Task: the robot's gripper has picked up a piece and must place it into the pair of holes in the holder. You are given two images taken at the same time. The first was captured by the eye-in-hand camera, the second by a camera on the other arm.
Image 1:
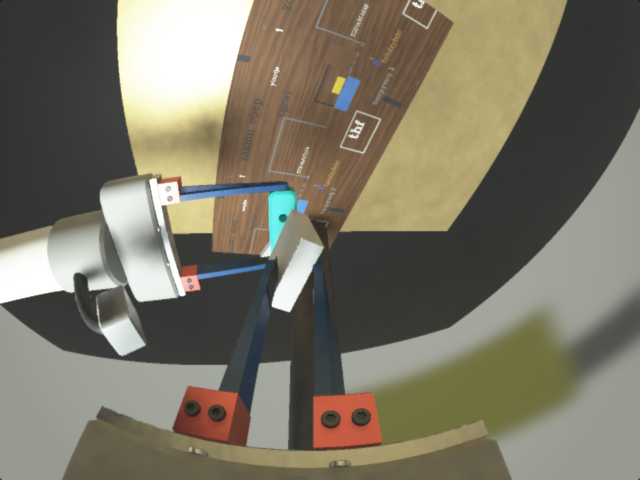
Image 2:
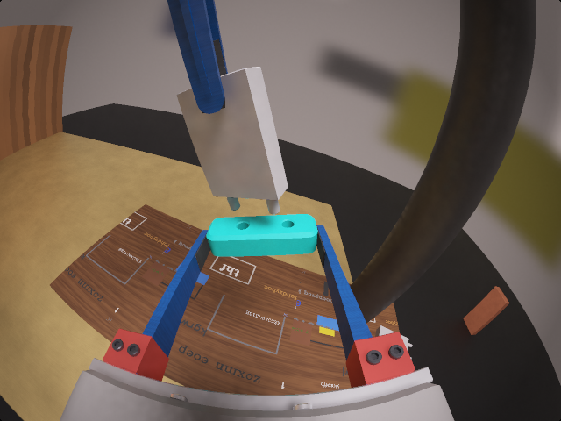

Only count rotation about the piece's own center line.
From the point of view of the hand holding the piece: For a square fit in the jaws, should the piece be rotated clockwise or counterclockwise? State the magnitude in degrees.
Counterclockwise, 28 degrees
